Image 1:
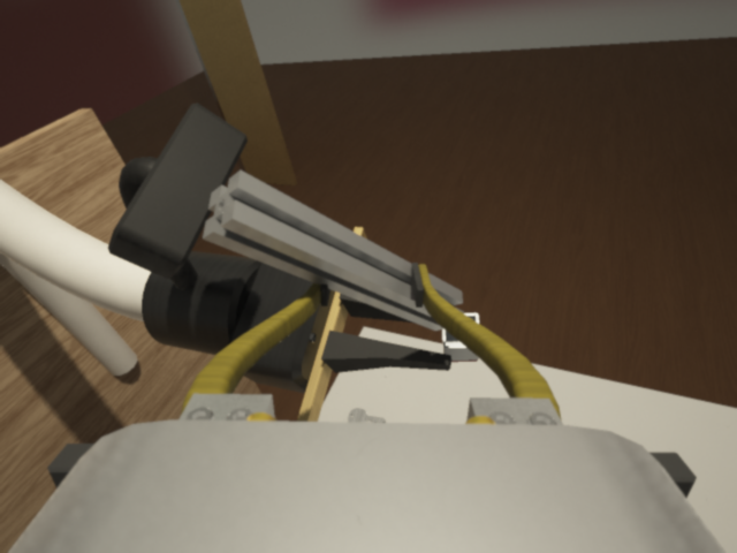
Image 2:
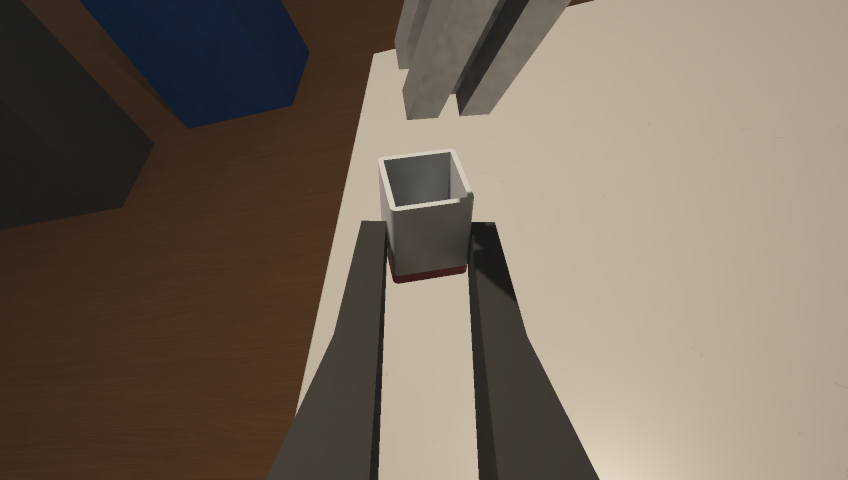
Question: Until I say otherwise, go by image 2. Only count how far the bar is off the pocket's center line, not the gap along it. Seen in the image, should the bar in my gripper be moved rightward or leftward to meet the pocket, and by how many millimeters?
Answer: Leftward, 2.9 mm

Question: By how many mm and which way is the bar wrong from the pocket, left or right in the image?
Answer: 2.9 mm right

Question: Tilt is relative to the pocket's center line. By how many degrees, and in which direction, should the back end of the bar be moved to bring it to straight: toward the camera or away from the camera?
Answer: 31°, away from the camera

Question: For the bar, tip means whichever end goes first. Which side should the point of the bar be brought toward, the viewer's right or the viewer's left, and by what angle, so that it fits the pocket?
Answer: The viewer's right, 11°

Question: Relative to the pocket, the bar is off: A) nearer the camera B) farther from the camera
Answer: A

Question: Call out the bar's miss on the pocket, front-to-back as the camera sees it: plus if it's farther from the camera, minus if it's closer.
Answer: -5.7 mm

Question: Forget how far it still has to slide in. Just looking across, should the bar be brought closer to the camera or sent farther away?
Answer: farther away
